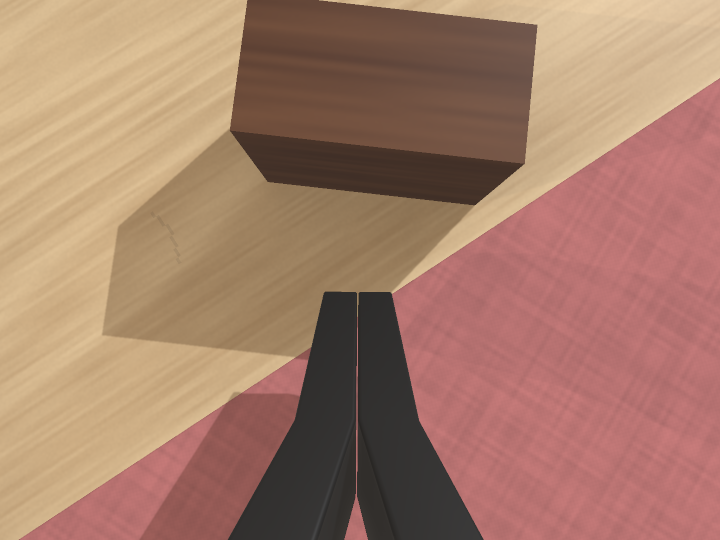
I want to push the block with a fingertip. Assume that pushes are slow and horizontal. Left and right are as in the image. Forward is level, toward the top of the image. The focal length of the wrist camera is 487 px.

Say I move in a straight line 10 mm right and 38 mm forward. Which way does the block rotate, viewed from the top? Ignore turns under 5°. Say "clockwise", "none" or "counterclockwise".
counterclockwise

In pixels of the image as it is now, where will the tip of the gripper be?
(408, 123)

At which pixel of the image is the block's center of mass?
(380, 116)

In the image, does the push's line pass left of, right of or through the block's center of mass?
Right of it

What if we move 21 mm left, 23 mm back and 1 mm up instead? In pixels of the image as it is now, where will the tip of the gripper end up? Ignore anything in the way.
(235, 462)

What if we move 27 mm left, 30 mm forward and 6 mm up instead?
(202, 154)

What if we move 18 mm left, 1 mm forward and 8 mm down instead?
(264, 325)

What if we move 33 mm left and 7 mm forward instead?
(176, 290)
